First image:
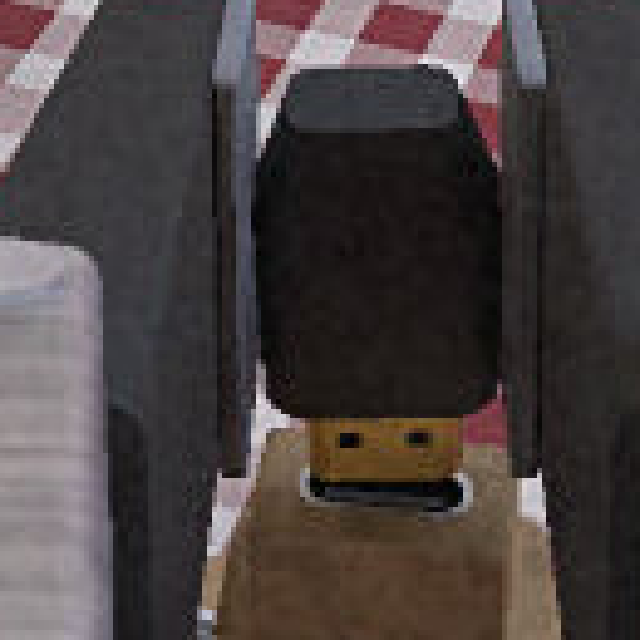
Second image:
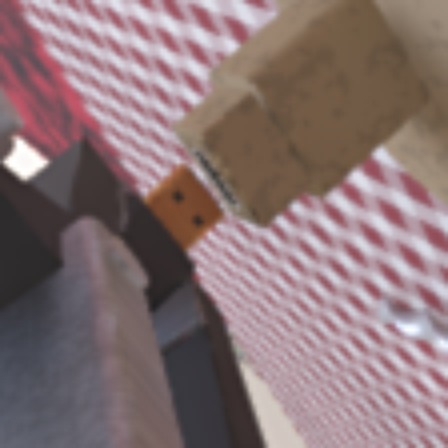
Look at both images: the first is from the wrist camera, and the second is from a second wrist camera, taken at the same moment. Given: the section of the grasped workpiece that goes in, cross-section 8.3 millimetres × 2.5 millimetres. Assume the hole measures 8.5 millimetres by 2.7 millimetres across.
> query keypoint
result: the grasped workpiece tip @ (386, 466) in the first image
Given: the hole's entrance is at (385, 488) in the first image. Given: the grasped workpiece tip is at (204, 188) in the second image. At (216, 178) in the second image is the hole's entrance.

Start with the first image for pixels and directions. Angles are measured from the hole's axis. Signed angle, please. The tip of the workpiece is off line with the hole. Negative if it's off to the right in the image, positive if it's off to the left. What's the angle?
-2°
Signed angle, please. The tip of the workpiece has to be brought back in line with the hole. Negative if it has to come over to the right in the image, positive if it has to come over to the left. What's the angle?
2°
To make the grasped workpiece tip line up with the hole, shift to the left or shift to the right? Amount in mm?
0.0 mm
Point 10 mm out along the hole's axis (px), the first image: (385, 354)
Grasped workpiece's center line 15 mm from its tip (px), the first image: (378, 257)
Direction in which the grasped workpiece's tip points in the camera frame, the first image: [0.03, 0.80, 0.60]
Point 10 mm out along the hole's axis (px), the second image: (152, 234)
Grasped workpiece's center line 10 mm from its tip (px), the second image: (141, 246)
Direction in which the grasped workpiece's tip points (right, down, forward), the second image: [0.74, -0.67, 0.13]
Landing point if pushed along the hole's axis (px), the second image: (216, 178)
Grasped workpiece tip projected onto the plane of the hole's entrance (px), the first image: (386, 489)
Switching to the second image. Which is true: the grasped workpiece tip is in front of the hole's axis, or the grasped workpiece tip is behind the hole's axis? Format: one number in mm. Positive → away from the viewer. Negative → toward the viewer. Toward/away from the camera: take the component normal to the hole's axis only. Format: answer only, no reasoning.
-0.1
